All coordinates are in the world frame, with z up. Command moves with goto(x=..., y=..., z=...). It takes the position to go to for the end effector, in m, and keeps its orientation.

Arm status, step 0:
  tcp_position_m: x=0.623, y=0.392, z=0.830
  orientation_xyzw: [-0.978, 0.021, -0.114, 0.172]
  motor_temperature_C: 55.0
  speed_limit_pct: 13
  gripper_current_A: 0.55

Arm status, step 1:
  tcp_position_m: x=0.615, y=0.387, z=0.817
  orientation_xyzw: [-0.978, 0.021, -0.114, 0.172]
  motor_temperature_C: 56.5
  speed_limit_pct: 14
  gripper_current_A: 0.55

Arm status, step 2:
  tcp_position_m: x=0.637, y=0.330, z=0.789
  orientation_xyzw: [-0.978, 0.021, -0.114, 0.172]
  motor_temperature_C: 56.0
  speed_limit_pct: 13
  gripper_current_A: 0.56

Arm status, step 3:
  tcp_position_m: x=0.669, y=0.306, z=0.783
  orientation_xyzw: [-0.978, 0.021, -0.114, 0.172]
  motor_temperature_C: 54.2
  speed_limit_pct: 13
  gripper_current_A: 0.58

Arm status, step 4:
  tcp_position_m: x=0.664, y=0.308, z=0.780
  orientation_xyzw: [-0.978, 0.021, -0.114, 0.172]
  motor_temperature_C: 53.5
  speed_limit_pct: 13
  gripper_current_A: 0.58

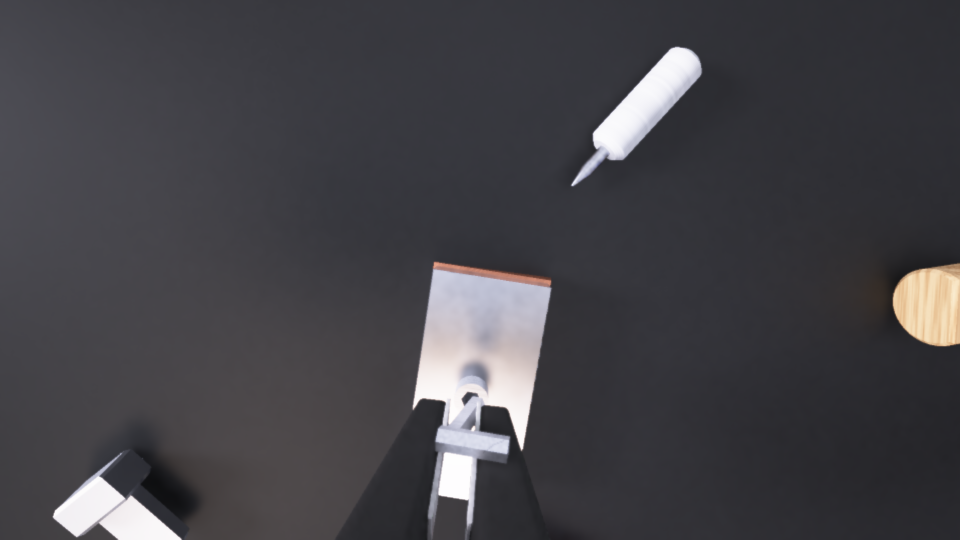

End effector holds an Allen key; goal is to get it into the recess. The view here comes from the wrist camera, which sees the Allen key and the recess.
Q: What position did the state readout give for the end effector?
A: x=0.664, y=0.308, z=0.780
